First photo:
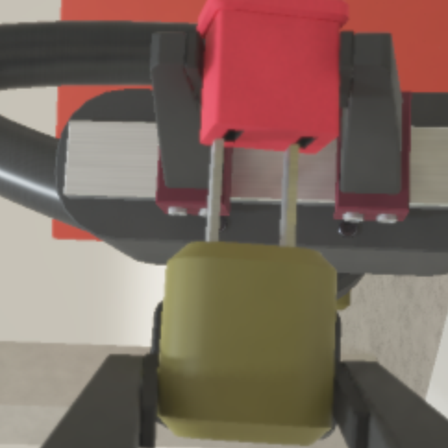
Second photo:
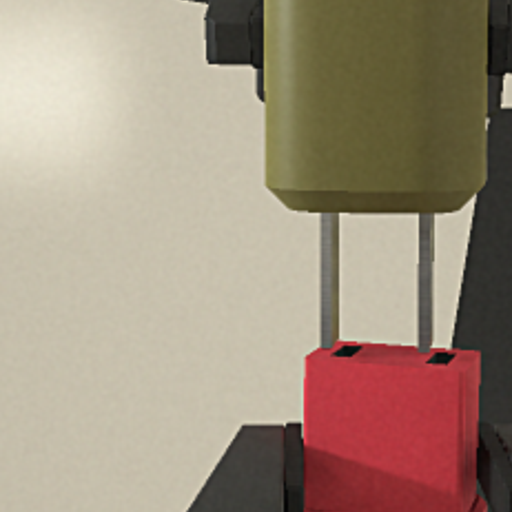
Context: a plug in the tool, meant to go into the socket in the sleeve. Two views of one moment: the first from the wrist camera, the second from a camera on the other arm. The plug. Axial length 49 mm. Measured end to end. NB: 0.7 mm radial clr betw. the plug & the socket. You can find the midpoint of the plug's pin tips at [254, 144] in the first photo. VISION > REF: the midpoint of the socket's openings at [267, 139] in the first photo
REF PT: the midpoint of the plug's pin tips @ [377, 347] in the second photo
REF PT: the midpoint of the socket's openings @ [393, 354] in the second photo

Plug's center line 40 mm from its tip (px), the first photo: [242, 380]
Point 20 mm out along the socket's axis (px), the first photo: [264, 254]
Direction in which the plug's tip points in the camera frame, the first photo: [0.07, -0.98, 0.18]
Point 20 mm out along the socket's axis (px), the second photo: [397, 203]
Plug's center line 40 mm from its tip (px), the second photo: [378, 40]
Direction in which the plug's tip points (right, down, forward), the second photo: [0.00, 0.99, 0.12]
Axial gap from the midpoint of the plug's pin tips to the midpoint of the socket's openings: 0.9 mm
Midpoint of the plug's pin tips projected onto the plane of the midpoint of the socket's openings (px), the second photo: [377, 354]
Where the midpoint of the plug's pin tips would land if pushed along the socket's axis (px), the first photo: [254, 139]
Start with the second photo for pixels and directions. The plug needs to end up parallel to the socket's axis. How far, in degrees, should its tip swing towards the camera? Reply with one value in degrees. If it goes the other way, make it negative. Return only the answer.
+1.4
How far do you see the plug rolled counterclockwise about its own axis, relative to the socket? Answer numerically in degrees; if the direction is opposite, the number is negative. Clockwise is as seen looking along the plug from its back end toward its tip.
+6.4
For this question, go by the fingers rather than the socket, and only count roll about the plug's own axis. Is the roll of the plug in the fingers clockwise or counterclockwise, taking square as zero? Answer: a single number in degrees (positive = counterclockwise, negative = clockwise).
-2.5
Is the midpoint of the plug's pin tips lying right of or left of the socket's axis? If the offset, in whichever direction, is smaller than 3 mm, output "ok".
ok
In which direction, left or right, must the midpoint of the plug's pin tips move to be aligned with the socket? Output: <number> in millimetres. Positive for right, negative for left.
+2.2
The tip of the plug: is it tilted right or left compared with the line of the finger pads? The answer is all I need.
Right
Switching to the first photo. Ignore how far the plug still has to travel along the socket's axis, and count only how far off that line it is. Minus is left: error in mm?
-2.2 mm
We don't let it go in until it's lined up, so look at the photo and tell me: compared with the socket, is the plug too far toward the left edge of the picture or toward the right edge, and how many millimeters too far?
Toward the left edge, 2.2 mm
